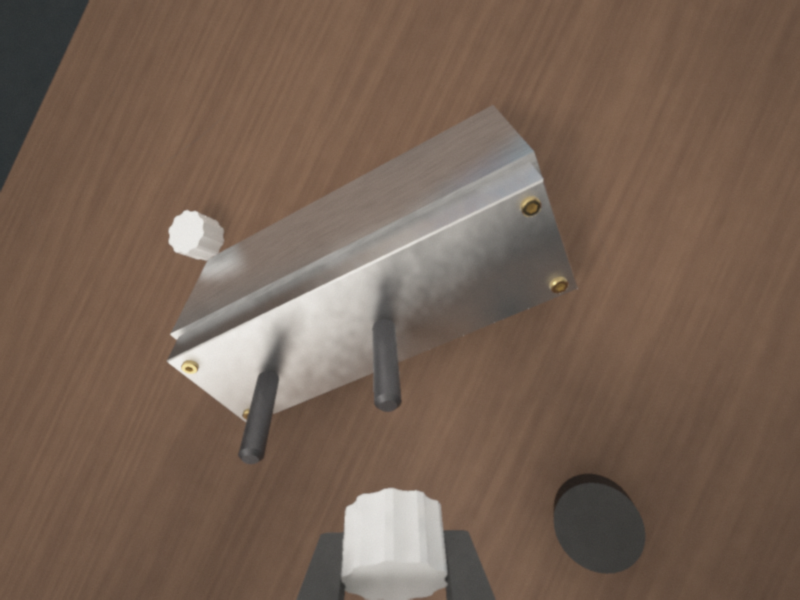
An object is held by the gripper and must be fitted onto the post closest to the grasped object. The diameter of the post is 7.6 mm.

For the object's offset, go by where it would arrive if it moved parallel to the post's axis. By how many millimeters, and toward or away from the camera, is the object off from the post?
1.3 mm toward the camera.
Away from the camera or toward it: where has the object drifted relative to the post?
Toward it
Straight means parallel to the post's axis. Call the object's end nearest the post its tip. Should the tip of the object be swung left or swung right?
It should be swung left.
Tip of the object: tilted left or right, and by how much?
Right by 3°
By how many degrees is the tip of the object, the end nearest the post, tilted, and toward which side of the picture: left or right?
3° to the right
